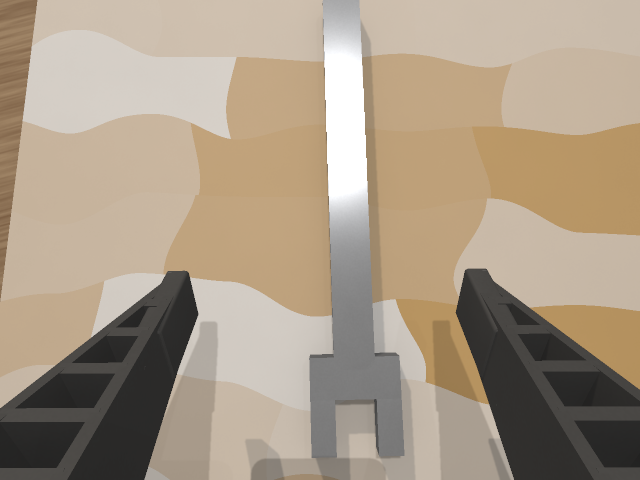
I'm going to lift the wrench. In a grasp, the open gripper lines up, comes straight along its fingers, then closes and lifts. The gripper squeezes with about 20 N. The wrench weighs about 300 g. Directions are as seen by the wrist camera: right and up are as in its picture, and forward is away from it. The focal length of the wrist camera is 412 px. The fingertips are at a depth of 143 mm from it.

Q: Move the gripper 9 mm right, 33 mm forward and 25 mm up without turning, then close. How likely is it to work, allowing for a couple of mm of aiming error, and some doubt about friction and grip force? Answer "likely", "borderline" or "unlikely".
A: likely

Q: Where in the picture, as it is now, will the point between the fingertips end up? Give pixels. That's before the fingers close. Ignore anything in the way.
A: [347, 224]

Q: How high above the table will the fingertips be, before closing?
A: 9 mm

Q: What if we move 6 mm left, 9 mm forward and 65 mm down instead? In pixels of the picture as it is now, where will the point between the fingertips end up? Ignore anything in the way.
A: [308, 465]
